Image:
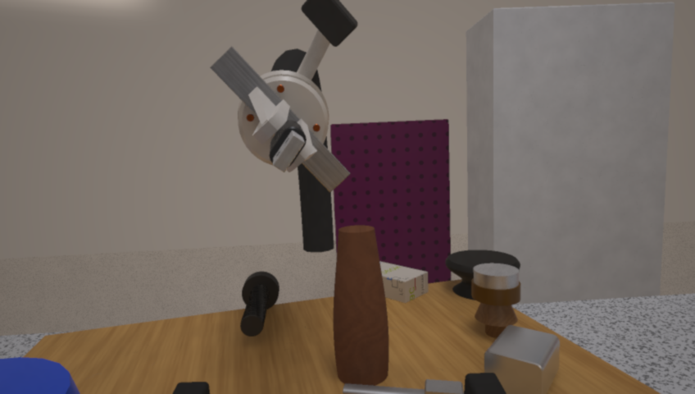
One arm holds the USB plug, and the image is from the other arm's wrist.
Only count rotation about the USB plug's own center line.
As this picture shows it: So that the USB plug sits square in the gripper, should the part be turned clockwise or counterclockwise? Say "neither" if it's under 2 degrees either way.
clockwise
